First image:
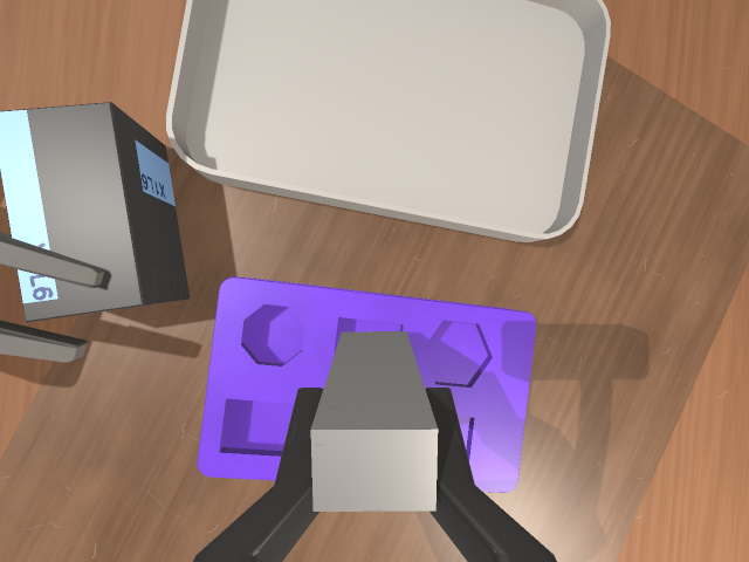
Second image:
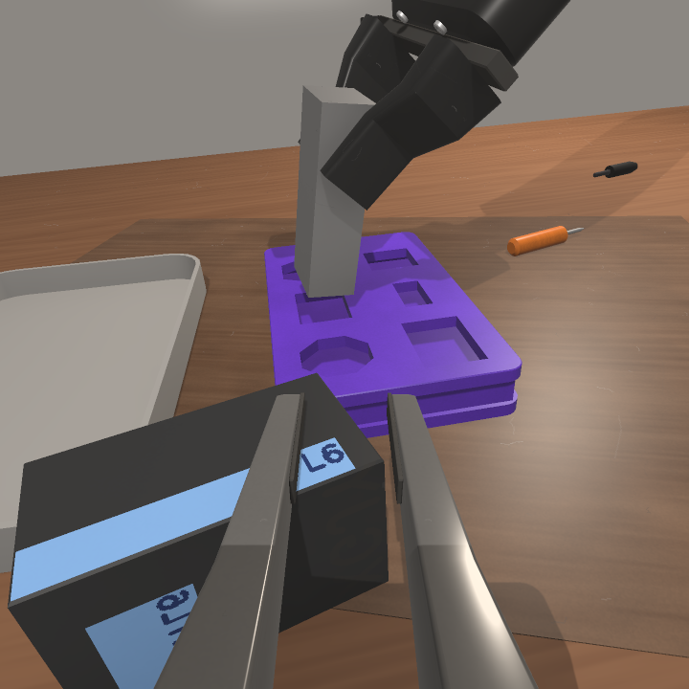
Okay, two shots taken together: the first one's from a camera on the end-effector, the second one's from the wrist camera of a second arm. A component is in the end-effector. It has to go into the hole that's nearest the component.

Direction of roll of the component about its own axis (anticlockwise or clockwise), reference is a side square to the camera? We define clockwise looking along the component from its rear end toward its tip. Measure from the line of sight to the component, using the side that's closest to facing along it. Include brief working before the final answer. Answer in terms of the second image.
Across its tip, its midline runs from (300, 281) to (344, 278)
Square to the camera, that would run from (300, 277) to (345, 282)
So it's rolled about 17° anticlockwise
Final answer: anticlockwise
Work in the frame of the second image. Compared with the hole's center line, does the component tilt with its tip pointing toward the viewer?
no
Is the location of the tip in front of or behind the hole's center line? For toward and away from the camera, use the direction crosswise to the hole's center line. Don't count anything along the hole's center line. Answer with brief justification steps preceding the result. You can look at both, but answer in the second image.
The second image: tip at (322, 280), hole at (322, 305)
The first image: tip at (374, 354), hole at (368, 345)
Let g be the gap along the axis, d the offset away from the second image's camera, and s the offset to the right in the second image
s ≈ 1.5 mm
In the second image it looks 11.4 mm out along the axis: 0.89 g + 0.45 d = 11.4
In the first image it looks 0.3 mm across the axis (right is positive): 0.75 d - 0.66 s = 0.3
Solving: g = 11.9 mm, d = 1.7 mm
Final answer: behind
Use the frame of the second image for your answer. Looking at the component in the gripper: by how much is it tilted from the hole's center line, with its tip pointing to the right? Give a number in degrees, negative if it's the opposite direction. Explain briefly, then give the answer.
Tip at (322, 280)
50 mm back along its center line: (332, 170)
If it were straight, that would be at (312, 167)
The difference has a component of 19.7 px to the right
At about 2.47 px/mm, that's 19.7 / 2.47 = 8.0 mm
Its rear end leans asin(8.0 / 50) = 9° that way, so its tip points to the left
Final answer: -9
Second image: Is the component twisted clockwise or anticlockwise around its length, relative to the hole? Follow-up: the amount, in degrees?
8 deg anticlockwise
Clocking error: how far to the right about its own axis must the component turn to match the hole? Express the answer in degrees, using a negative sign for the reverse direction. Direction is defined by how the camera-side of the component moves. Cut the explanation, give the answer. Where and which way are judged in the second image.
-8
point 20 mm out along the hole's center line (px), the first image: (373, 353)
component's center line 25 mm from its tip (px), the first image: (374, 377)
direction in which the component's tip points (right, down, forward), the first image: [0.00, -0.14, 0.99]
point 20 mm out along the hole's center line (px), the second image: (318, 265)
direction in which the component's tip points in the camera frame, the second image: [-0.10, 0.81, 0.58]
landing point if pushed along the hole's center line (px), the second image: (325, 303)
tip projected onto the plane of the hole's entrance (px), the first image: (371, 348)
